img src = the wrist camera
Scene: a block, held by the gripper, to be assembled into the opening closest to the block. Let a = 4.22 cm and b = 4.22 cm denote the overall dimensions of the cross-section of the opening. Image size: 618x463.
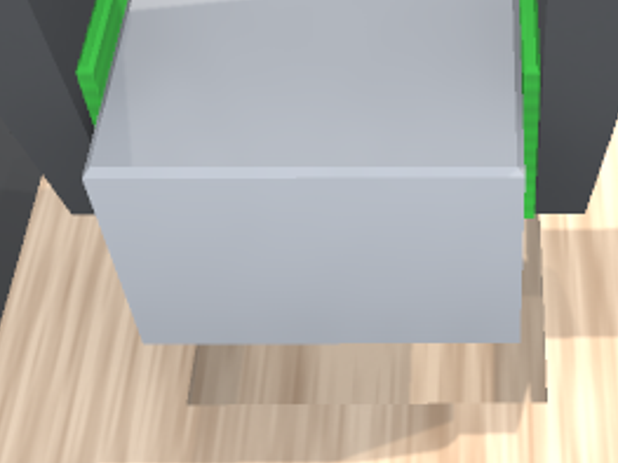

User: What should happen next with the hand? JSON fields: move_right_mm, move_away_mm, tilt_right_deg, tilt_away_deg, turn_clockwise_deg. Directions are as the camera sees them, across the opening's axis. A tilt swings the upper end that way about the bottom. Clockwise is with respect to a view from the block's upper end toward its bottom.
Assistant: {"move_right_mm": 3.0, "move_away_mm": -0.8, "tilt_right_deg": 0, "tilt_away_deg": 0, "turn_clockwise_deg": 0}
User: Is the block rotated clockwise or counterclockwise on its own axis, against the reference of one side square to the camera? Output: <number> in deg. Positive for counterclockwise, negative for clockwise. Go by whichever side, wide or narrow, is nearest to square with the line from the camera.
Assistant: -9
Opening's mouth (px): (375, 269)
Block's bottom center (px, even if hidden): (344, 212)
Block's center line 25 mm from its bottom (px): (320, 41)
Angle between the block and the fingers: 0 deg
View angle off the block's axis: 45 deg
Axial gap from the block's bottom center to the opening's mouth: 9.7 mm
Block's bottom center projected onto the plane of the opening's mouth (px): (351, 267)
